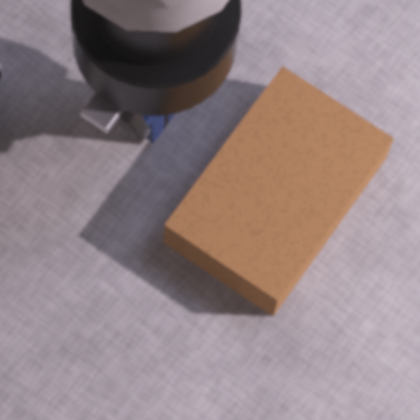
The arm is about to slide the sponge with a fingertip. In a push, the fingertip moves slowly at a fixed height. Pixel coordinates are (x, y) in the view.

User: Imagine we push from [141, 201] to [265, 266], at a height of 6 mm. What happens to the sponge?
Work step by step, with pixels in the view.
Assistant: In the view, it goes mostly right.
The center of mass is at [277, 190]. Projected to the push's height, it's at [276, 196].
The push's line passes below the center of mass.
Pushing right, below the center of mass, turns it counterclockwise.
Answer: It slides, and turns counterclockwise by about 40° (seen from above).
